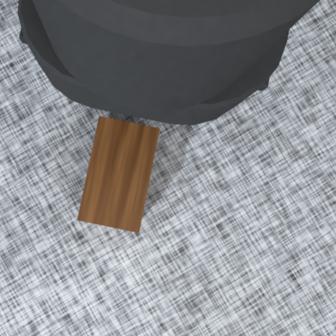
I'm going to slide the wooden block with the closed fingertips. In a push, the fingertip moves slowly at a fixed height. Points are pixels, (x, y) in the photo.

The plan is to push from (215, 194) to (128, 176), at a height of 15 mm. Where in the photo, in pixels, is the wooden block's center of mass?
(118, 175)

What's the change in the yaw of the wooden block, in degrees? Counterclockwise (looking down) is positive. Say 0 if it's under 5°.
0
